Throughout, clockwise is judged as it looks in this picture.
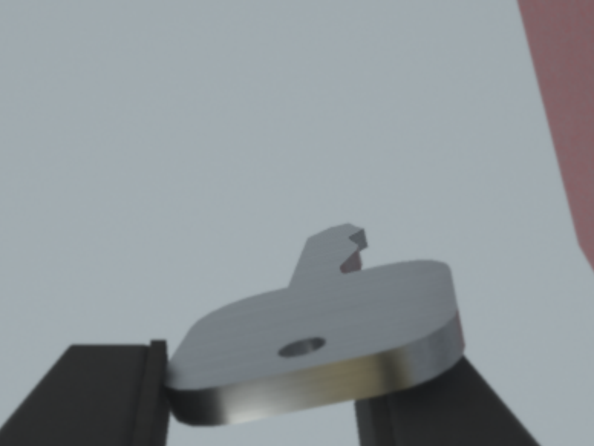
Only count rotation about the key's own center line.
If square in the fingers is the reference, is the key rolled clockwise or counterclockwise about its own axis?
Counterclockwise

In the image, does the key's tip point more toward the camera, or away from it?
Away

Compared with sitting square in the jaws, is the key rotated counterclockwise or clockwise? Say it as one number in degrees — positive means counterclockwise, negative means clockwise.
16
